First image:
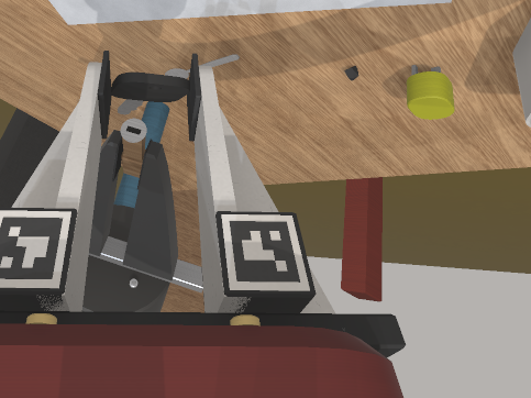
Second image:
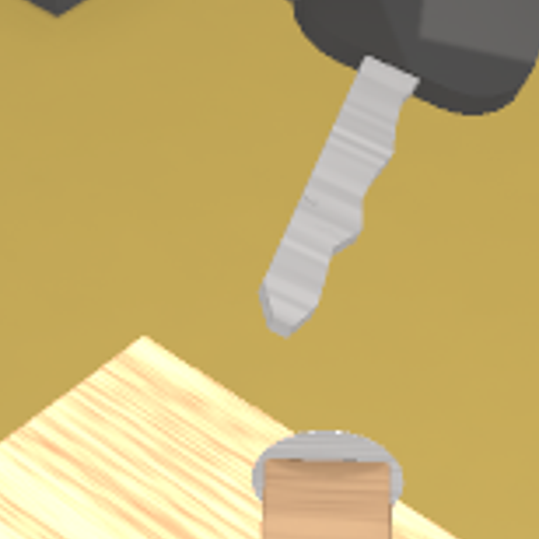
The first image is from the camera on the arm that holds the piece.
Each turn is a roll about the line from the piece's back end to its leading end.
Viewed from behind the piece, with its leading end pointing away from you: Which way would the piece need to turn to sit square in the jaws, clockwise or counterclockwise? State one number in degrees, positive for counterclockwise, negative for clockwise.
+1
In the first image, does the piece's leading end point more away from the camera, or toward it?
Away
